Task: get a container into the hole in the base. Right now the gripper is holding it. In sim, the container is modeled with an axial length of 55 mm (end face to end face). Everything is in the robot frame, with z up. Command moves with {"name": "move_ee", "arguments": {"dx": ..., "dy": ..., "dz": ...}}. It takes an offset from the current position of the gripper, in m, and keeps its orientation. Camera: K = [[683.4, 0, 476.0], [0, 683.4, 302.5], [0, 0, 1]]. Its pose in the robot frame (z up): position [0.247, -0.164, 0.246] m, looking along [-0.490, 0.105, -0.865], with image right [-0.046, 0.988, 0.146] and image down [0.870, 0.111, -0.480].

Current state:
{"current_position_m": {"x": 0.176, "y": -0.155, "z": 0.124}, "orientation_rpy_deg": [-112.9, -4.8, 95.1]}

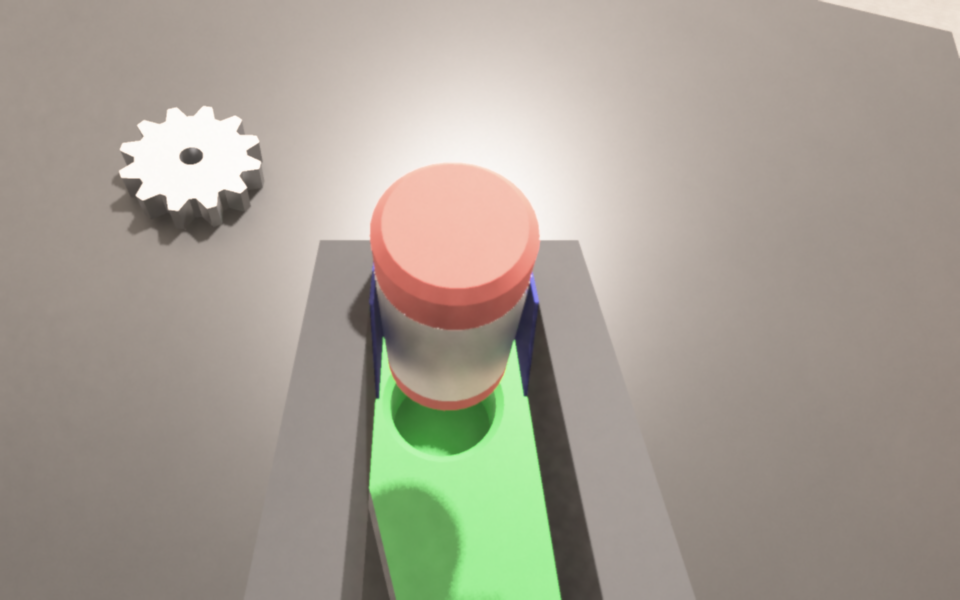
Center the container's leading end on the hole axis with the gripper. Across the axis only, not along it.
{"name": "move_ee", "arguments": {"dx": 0.000, "dy": 0.000, "dz": 0.000}}
